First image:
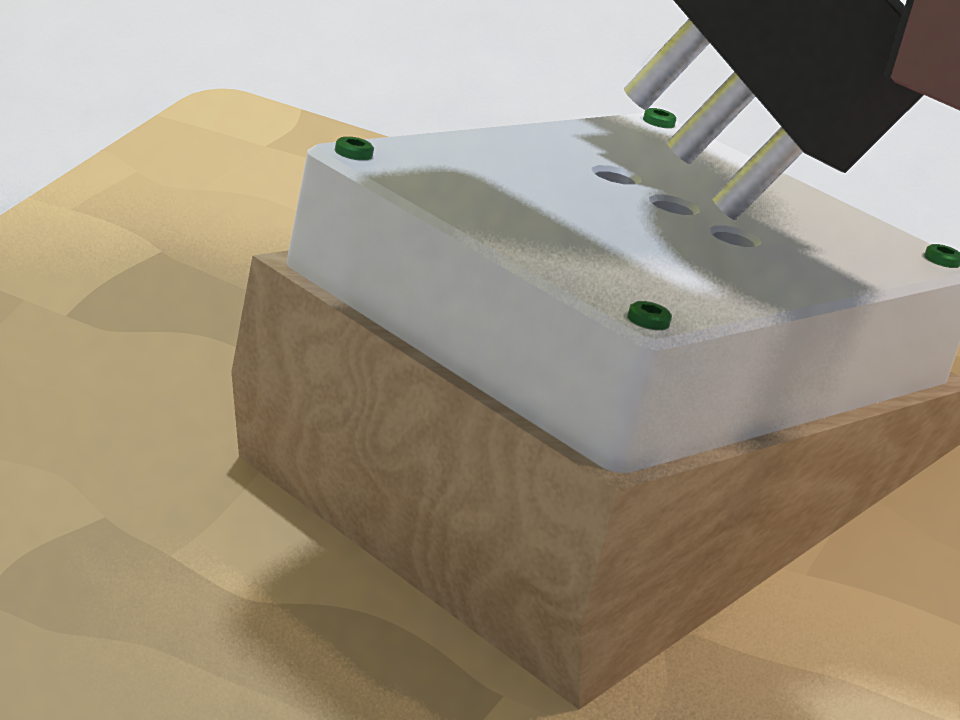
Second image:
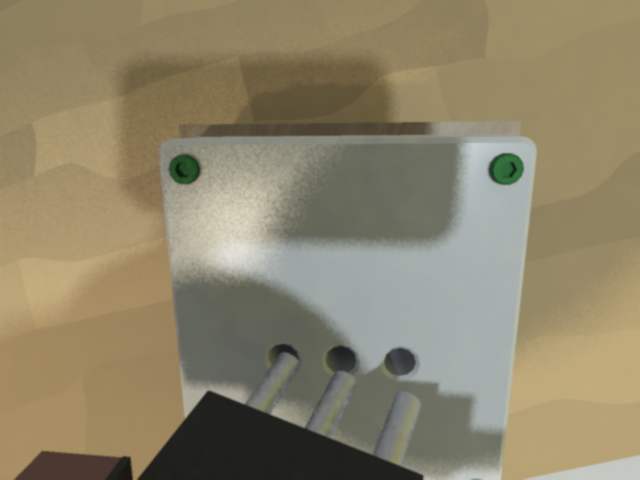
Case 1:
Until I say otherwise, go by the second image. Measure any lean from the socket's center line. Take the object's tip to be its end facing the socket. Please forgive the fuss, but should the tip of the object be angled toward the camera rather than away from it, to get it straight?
No
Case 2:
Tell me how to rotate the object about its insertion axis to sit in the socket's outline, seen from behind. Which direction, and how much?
Counterclockwise, 2 degrees
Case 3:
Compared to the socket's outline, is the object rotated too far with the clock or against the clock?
with
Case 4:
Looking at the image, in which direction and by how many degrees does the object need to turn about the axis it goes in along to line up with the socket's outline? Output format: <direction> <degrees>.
counterclockwise 2
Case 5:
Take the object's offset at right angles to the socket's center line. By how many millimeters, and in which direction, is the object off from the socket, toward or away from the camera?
0.8 mm toward the camera
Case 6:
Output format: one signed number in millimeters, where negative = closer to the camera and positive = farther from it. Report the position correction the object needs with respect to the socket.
0.8
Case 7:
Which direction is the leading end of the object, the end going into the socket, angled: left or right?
right
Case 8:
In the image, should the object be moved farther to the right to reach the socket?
No
